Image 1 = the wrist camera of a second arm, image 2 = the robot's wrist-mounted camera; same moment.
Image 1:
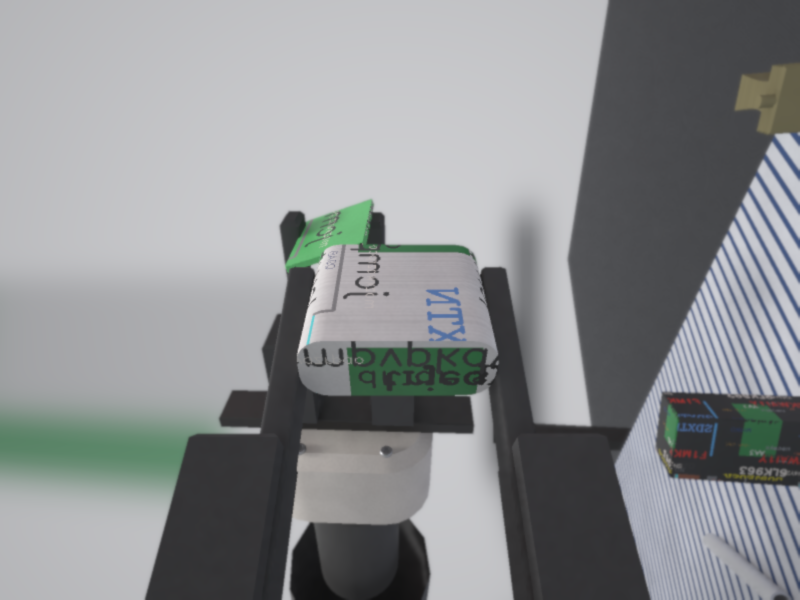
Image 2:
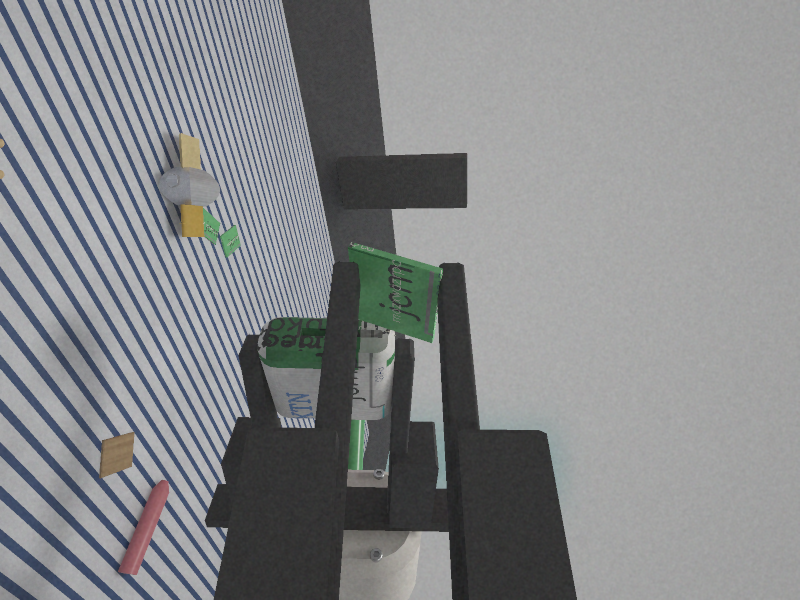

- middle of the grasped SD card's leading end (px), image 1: [324, 257]
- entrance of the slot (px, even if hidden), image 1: [381, 263]
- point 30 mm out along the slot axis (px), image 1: [383, 209]
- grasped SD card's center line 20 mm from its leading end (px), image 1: [334, 227]
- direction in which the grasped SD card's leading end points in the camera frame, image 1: [-0.04, 0.55, -0.84]
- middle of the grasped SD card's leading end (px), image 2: [394, 328]
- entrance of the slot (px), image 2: [341, 332]
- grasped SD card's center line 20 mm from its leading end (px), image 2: [394, 287]
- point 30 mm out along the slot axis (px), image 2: [336, 261]
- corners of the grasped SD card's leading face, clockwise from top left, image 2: [359, 313], [434, 337], [432, 343], [356, 319]
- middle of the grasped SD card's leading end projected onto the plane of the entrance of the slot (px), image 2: [394, 337]
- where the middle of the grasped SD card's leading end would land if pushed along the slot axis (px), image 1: [322, 266]
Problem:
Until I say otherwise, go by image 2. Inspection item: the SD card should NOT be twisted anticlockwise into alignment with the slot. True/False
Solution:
False
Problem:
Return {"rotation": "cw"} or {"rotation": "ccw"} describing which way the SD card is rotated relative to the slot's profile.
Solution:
{"rotation": "cw"}
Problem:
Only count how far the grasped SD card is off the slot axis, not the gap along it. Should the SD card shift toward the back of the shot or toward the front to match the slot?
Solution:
Toward the back
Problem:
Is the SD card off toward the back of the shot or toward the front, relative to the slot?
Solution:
Toward the front
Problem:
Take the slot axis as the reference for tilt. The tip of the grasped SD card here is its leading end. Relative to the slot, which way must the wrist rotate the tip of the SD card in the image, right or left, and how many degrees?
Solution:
Left, 2 degrees
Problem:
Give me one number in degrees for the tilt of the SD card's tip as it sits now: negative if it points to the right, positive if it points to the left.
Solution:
-2°
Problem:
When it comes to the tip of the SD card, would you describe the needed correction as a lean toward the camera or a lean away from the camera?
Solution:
Toward
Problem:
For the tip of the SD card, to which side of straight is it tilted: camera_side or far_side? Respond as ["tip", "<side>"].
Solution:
["tip", "far_side"]
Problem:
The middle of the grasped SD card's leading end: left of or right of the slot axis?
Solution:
right
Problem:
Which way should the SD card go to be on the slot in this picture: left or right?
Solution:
left
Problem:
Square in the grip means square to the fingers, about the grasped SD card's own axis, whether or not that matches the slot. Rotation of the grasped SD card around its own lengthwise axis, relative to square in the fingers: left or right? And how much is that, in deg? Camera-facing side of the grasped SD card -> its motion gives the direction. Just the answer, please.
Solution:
20° left
